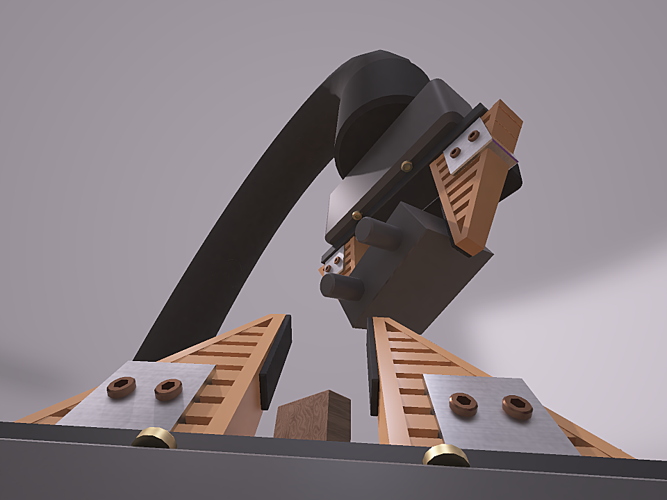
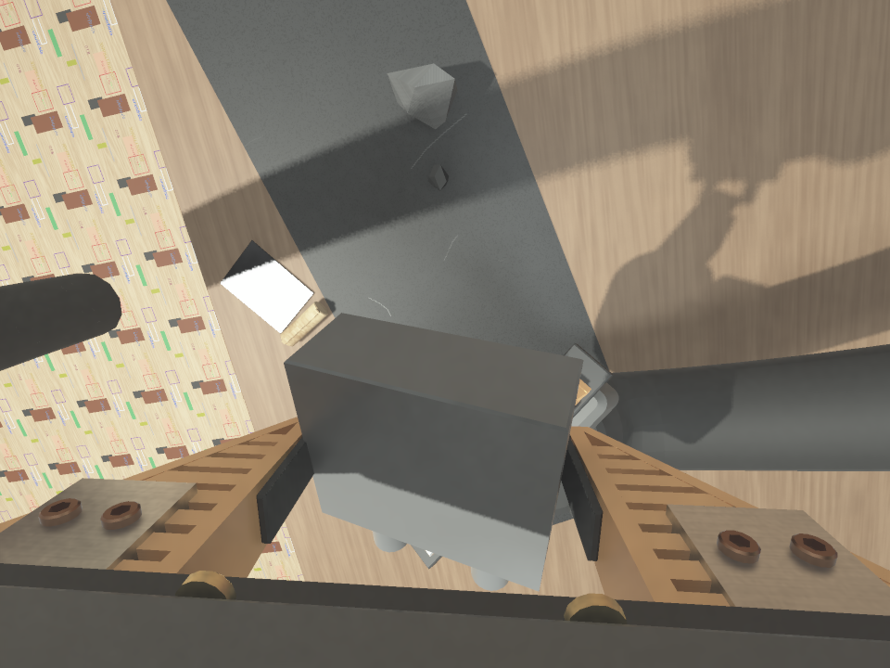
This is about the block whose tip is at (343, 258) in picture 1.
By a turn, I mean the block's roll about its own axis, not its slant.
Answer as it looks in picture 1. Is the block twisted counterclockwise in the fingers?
yes

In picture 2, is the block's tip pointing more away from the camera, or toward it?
away

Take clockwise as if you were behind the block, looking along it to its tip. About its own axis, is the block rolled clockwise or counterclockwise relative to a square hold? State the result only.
clockwise

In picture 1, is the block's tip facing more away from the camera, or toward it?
toward

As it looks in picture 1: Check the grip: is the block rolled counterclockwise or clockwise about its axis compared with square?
counterclockwise
